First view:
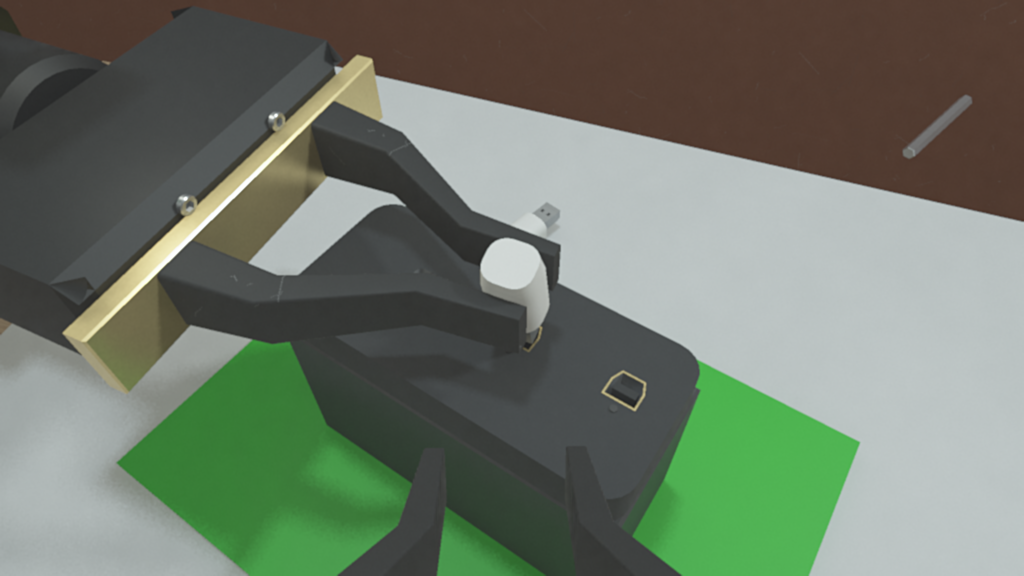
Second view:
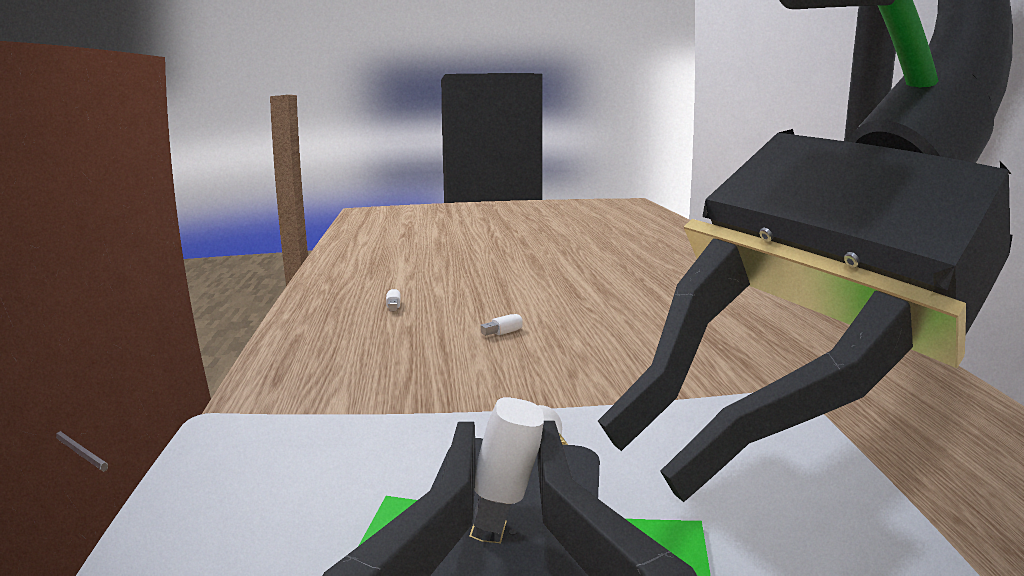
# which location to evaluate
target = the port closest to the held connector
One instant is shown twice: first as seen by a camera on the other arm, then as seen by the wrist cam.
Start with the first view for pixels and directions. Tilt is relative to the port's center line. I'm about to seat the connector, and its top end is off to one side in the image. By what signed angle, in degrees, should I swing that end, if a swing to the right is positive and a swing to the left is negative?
5°

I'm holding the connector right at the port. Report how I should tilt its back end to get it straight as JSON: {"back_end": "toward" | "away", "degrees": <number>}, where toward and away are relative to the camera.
{"back_end": "away", "degrees": 13}

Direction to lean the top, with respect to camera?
Away from the camera.

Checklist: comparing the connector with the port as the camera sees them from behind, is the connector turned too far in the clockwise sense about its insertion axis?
No

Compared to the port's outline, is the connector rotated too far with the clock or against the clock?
against

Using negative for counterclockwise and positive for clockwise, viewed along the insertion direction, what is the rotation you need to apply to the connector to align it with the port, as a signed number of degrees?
+10°
